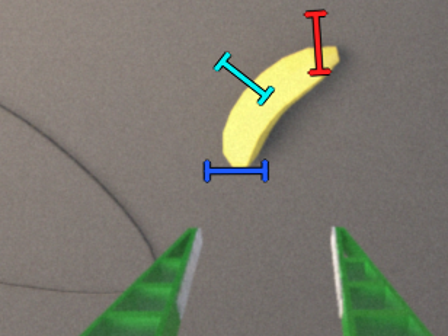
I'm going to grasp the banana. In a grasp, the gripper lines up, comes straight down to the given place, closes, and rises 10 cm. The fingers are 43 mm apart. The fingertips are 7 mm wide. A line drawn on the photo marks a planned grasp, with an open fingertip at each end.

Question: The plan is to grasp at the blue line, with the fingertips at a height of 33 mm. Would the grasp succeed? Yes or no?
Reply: No
